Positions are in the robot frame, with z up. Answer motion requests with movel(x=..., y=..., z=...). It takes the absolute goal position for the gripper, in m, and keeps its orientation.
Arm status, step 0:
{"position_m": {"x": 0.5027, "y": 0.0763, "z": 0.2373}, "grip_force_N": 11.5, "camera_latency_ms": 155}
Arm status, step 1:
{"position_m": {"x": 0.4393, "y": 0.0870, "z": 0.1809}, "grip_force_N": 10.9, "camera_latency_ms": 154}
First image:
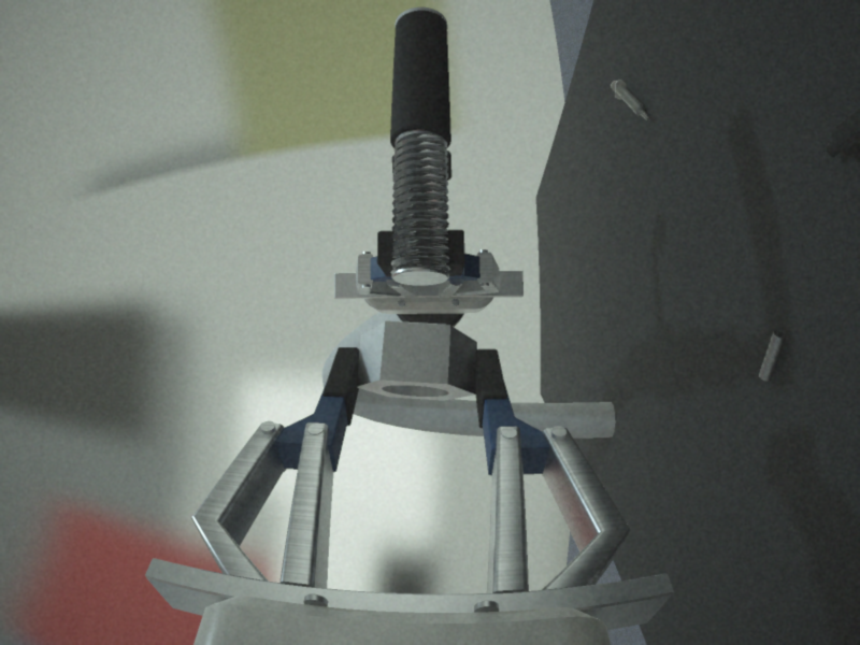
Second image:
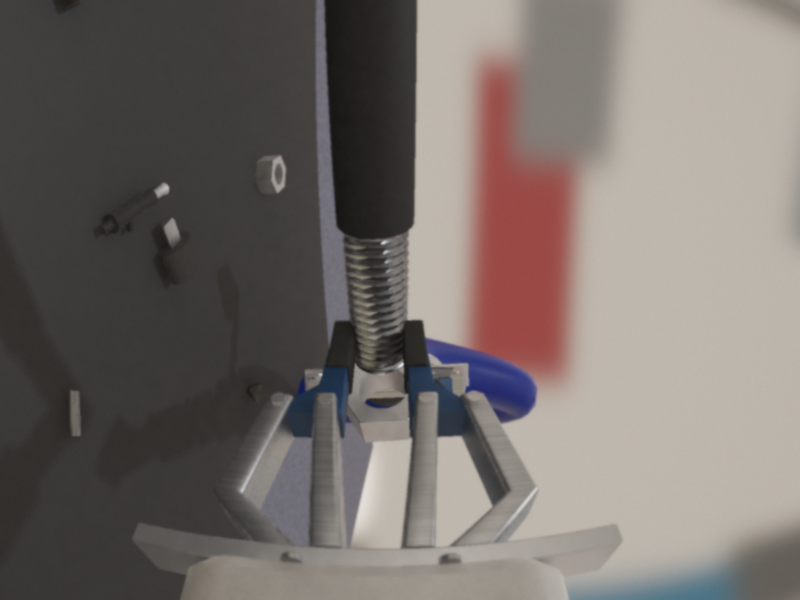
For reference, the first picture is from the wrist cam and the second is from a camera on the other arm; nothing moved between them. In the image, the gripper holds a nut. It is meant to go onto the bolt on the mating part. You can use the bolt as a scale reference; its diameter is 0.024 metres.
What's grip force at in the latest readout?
10.9 N
